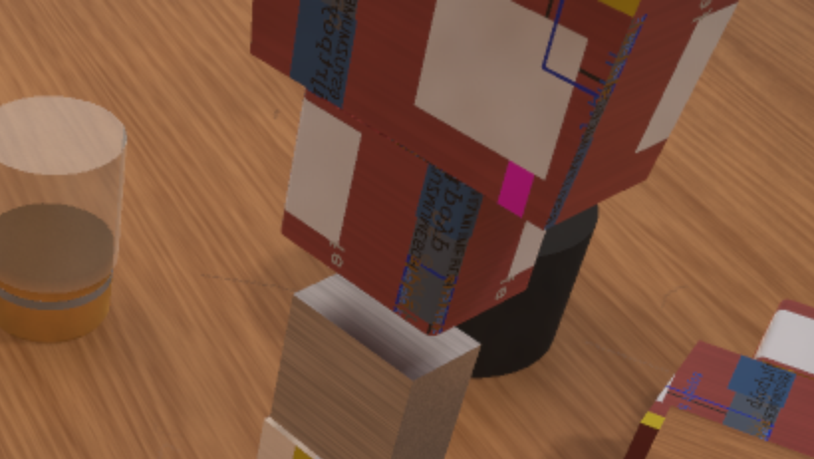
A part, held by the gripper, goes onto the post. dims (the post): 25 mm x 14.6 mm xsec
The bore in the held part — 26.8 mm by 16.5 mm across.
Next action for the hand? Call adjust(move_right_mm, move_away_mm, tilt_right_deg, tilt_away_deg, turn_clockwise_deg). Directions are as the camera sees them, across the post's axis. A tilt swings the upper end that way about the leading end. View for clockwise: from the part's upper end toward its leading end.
adjust(0.0, 0.0, 0, 0, 0)

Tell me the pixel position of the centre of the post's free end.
(385, 318)

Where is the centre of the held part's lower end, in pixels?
(400, 259)

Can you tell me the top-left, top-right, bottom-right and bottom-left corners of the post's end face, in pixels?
(293, 294), (360, 262), (481, 344), (412, 381)

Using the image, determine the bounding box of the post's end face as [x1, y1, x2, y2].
[293, 262, 481, 381]

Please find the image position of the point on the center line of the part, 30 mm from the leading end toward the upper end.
(449, 67)

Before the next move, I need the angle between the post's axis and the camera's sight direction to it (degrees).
54 deg

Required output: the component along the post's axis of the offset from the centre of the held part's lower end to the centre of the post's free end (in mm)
10.7 mm

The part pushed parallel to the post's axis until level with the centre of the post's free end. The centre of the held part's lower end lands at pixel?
(385, 318)
